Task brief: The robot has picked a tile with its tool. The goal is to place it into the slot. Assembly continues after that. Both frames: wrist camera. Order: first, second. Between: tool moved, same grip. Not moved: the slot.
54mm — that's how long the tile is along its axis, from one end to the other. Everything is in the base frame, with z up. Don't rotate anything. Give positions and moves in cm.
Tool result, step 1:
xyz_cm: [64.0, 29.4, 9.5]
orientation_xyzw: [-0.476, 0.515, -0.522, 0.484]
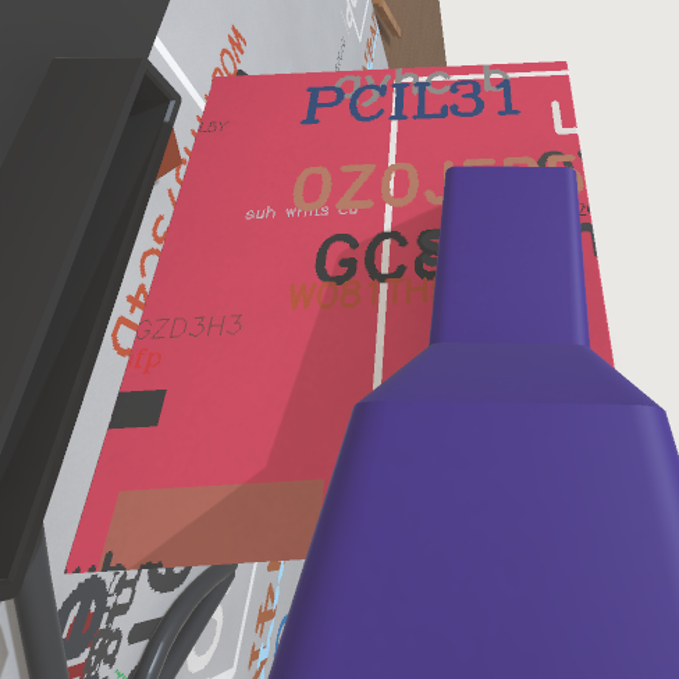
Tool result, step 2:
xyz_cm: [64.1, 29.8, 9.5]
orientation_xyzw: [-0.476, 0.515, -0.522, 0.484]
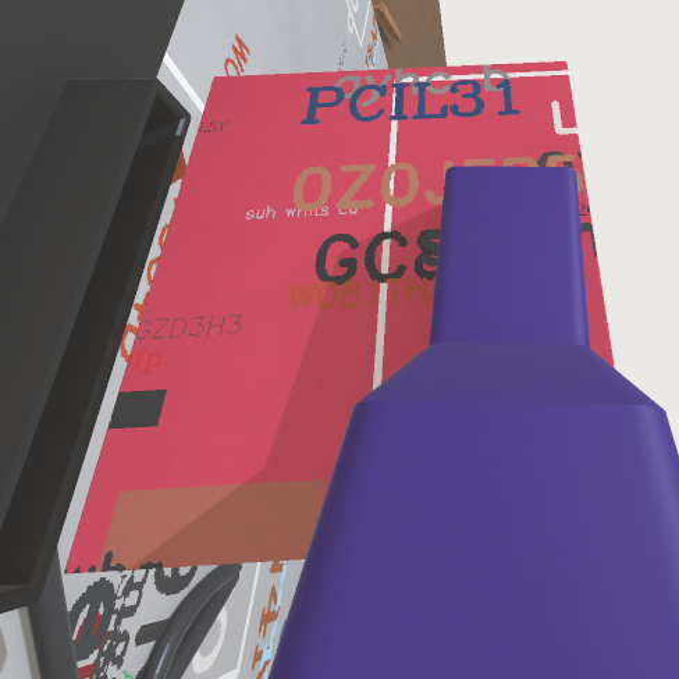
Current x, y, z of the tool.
[64.1, 29.8, 9.5]
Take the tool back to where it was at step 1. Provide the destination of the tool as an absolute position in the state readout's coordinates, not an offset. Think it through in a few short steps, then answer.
Now at [64.1, 29.8, 9.5]
Move by [-0.1, -0.4, 0.0]
x: 64.1 - 0.1 = 64.0
y: 29.8 - 0.4 = 29.4
z: 9.5 + 0.0 = 9.5
Answer: [64.0, 29.4, 9.5]
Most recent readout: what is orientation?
[-0.476, 0.515, -0.522, 0.484]
